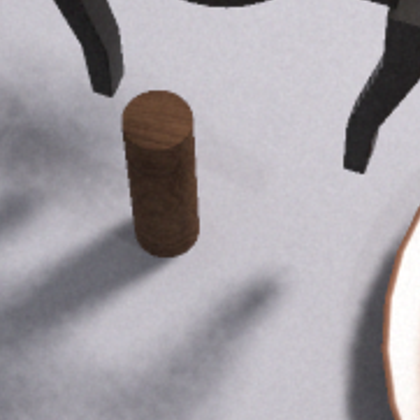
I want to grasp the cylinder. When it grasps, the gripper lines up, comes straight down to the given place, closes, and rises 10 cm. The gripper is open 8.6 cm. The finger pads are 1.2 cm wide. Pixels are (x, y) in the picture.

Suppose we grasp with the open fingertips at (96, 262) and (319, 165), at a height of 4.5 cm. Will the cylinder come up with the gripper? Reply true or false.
false
